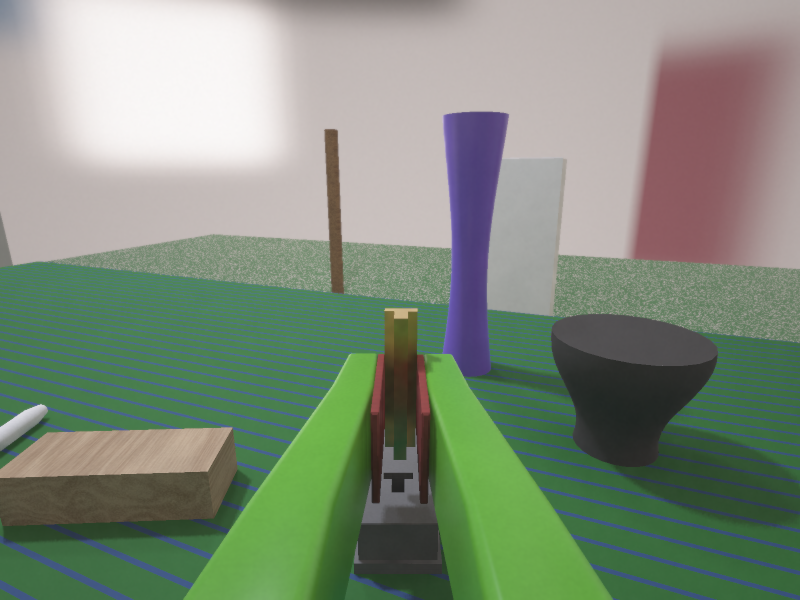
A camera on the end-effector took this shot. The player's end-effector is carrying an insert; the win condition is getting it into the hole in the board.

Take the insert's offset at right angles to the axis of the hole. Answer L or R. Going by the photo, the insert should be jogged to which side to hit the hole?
L

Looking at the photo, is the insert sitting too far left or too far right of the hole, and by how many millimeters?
Too far right, 1 mm

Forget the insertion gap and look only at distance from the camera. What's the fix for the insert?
Move it away from the camera.

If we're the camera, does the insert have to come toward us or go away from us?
away from us
